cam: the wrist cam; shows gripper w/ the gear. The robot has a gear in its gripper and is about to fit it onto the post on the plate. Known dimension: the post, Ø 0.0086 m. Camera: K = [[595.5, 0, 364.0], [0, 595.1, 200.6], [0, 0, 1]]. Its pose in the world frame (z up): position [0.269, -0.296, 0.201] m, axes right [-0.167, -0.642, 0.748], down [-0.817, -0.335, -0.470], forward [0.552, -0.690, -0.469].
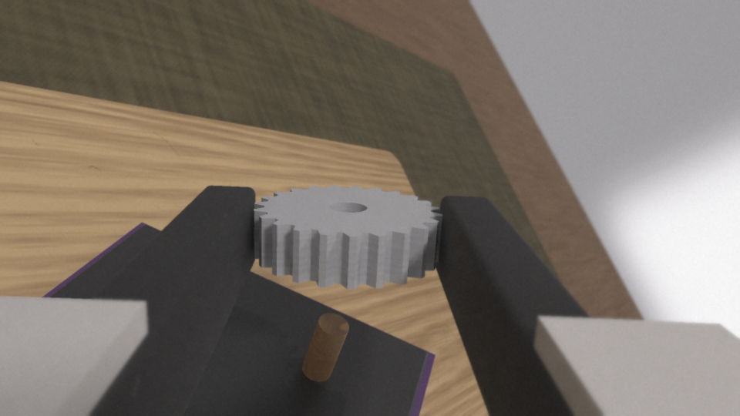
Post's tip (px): [333, 324]
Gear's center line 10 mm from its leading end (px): [348, 214]
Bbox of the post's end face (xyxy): [318, 313, 349, 336]
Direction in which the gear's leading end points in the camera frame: [-0.05, 0.97, 0.25]
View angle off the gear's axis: 70 degrees
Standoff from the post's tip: 25.0 mm
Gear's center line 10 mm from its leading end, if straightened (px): [358, 220]
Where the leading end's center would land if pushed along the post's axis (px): [320, 324]

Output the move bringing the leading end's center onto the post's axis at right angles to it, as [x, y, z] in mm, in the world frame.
[0.2, -3.6, 1.7]

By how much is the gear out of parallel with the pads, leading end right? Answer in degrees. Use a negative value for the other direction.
0

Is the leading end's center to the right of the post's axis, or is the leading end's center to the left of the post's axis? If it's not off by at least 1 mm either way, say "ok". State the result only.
Left

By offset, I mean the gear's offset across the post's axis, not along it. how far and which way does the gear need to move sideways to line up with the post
3.4 mm right

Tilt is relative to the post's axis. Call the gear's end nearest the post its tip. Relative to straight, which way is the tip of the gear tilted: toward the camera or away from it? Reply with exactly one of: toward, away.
toward

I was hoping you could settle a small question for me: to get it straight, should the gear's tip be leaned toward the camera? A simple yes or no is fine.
No

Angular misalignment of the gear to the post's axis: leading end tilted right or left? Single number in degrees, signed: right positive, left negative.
17

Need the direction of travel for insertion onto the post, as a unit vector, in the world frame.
[-0.35, -0.42, -0.84]

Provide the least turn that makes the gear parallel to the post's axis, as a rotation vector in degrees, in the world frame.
[8, -19, 6]

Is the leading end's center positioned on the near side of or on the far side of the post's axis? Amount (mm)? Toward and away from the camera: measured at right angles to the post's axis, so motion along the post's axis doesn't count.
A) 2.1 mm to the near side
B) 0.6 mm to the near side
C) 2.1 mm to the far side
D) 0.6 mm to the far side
A

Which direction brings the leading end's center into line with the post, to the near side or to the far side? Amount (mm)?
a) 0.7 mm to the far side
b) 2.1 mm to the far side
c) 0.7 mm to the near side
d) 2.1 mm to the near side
b
